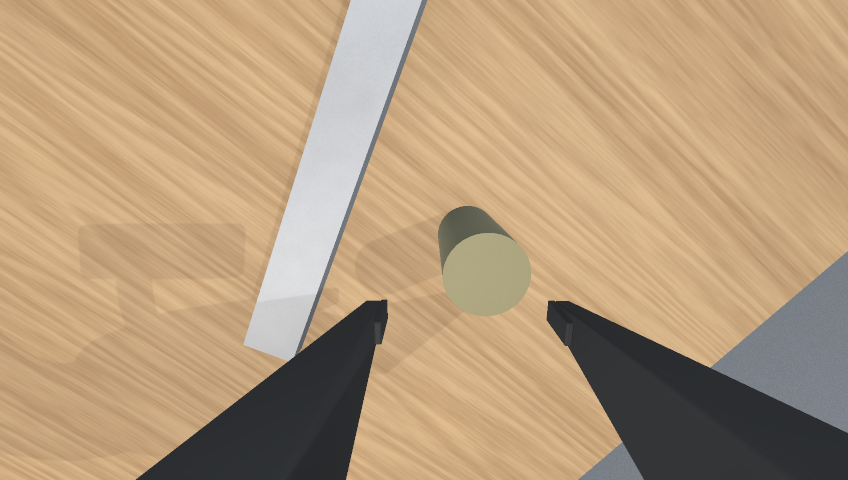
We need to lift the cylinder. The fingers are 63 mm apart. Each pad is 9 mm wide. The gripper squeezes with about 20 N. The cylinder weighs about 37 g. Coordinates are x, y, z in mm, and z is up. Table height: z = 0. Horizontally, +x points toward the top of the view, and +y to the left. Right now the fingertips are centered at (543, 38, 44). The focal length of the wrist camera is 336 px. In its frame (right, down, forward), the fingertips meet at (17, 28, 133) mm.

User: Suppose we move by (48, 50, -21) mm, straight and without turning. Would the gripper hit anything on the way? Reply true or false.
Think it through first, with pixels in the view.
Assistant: Path of the gripper's tip: (467, 309) to (346, 182)
Height above the table: 44 mm to 23 mm
After 19 mm, a finger hits the cylinder at (525, 281).
Answer: true

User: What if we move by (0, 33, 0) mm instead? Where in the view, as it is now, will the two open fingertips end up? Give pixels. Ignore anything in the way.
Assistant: (306, 308) and (464, 309)

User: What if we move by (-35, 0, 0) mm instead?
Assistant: (389, 384) and (539, 386)
